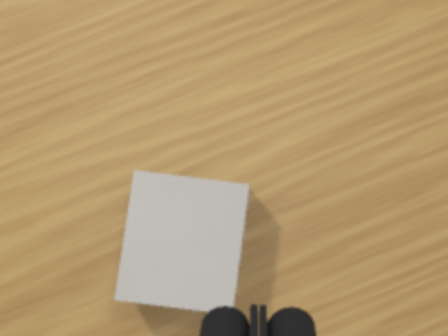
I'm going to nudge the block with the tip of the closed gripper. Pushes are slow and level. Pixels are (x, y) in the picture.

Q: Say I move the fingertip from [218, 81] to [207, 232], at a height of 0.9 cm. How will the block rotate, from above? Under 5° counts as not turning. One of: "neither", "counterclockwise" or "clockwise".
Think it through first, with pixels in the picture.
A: In the picture, it goes mostly down.
The center of mass is at [186, 241].
The push's line passes right of the center of mass.
Pushing down, right of the center of mass, turns it clockwise.
Answer: clockwise
